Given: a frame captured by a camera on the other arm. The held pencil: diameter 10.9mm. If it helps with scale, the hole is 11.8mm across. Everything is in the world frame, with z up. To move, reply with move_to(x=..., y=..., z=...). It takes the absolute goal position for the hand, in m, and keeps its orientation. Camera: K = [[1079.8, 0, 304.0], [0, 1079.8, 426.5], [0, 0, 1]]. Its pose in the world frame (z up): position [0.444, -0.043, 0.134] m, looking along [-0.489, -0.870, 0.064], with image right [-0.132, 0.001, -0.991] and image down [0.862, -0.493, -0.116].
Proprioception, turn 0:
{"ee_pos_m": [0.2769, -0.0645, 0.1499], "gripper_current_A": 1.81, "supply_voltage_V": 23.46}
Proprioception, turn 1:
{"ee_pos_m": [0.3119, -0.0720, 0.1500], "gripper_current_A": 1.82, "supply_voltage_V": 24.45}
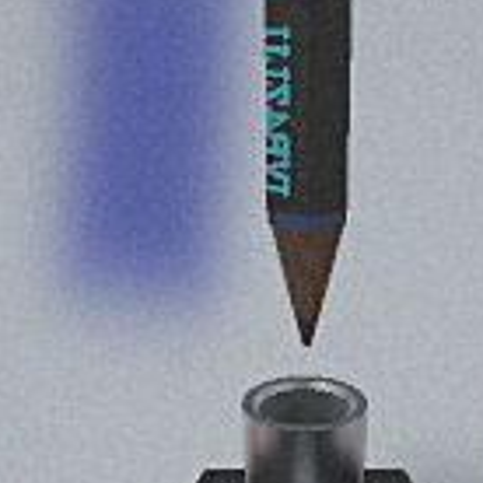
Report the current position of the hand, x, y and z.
[0.3119, -0.0720, 0.1500]
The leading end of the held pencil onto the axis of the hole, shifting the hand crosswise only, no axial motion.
move_to(x=0.3121, y=-0.0719, z=0.1502)
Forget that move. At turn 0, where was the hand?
[0.2769, -0.0645, 0.1499]
